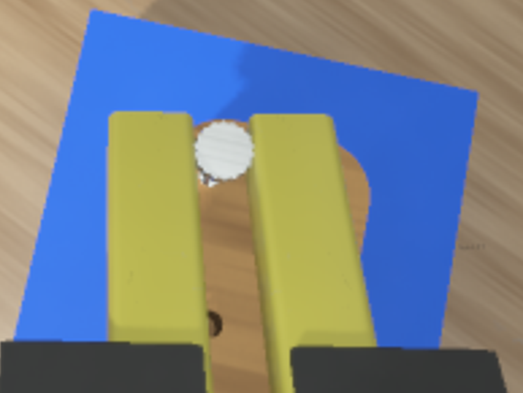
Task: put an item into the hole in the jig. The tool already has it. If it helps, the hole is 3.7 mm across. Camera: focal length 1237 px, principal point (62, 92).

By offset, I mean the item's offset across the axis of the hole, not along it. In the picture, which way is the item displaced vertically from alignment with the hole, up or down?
Up
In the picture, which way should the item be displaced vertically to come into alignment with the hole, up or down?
Down
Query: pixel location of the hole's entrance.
(209, 324)
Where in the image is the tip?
(209, 175)
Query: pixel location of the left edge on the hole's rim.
(195, 324)
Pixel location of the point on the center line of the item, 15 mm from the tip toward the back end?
(221, 154)
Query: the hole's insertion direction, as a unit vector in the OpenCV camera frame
[0.02, 0.24, 0.97]
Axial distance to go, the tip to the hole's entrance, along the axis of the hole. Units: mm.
Hard to tell from nearly end-on: about 0 to 18 mm. A look from the side would settle it.
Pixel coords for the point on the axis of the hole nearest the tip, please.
(215, 320)
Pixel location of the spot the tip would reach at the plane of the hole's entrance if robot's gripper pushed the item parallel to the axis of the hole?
(203, 186)
